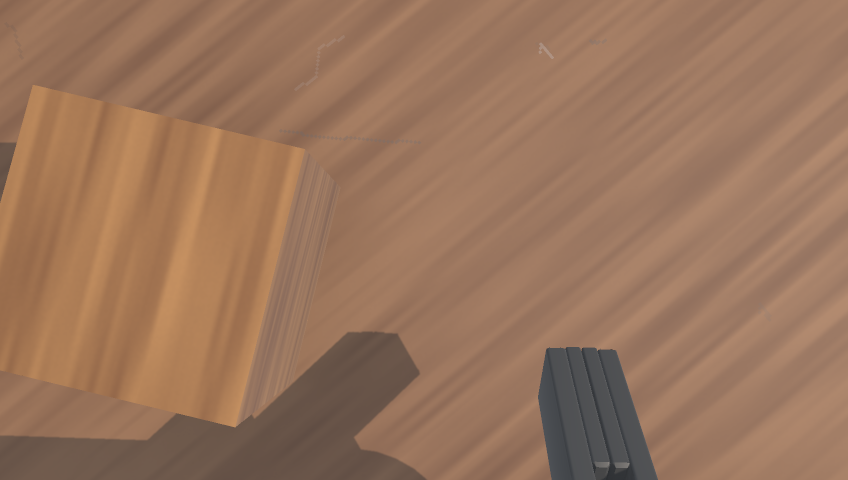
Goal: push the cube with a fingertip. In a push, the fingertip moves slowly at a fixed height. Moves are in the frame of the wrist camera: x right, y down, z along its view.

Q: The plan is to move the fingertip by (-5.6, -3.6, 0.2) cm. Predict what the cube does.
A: It slides, and turns counterclockwise by about 20° (seen from above).
